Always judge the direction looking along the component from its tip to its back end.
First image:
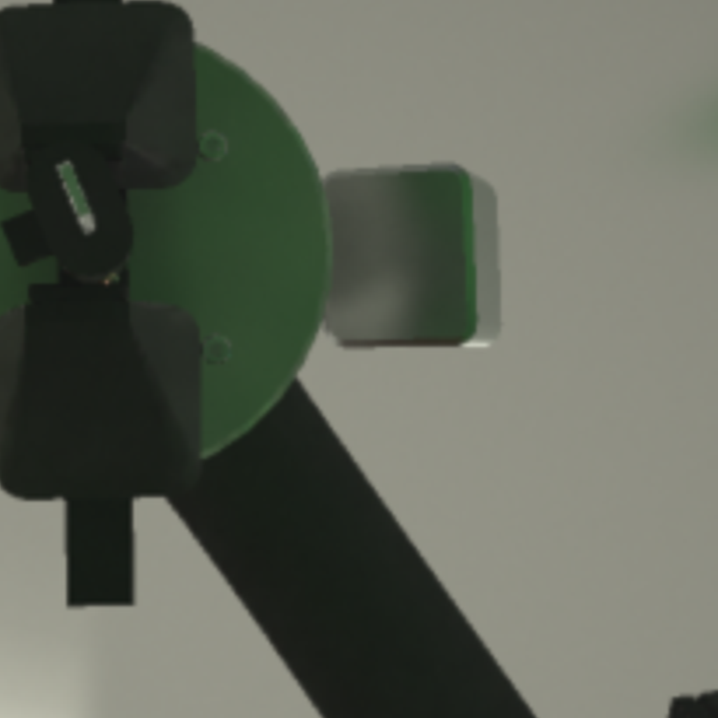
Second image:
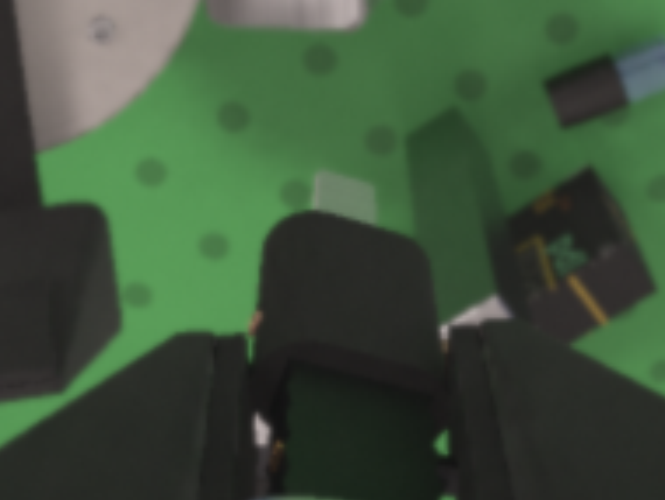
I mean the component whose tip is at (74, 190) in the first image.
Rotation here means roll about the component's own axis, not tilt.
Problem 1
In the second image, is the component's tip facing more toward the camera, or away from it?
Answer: Away

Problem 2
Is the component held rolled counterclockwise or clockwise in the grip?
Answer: Counterclockwise
